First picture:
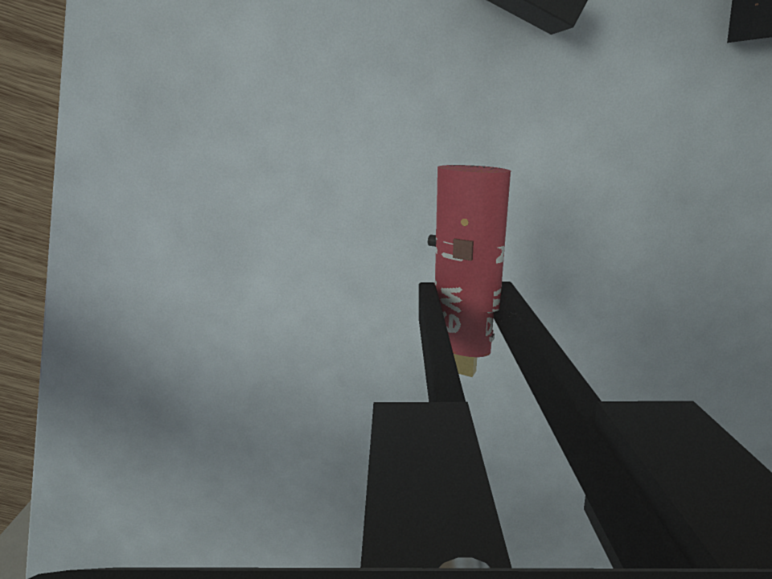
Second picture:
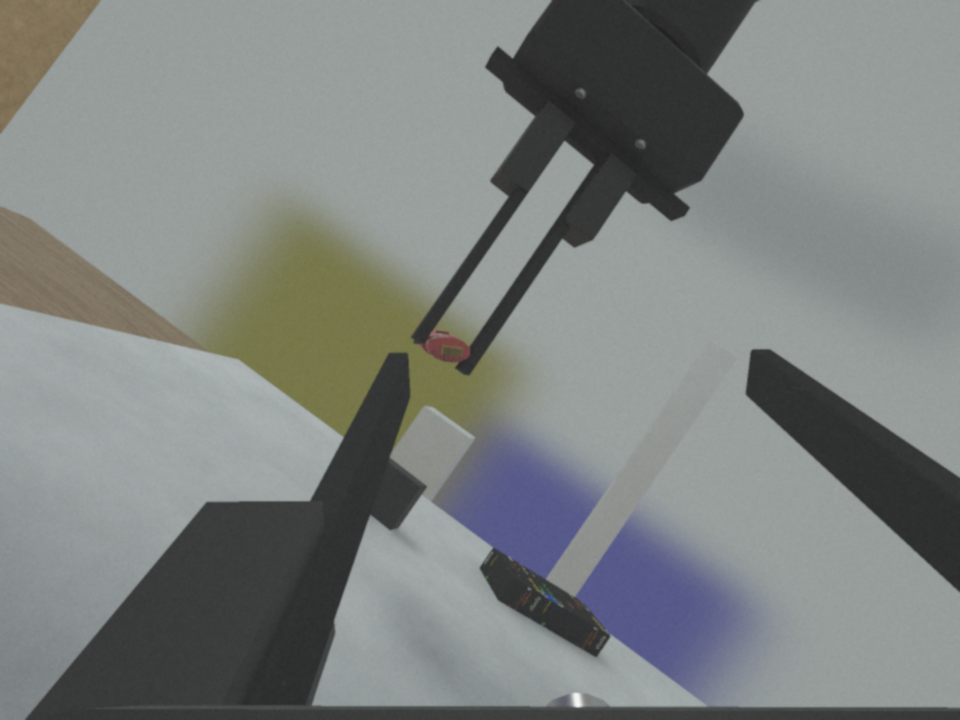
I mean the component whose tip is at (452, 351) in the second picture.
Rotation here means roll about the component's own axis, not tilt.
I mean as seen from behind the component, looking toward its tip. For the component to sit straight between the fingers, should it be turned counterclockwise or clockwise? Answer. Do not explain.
Counterclockwise

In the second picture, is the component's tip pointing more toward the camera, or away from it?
Toward

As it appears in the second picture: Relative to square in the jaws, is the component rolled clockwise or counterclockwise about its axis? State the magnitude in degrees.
27° counterclockwise

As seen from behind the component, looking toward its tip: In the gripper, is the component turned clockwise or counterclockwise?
Clockwise
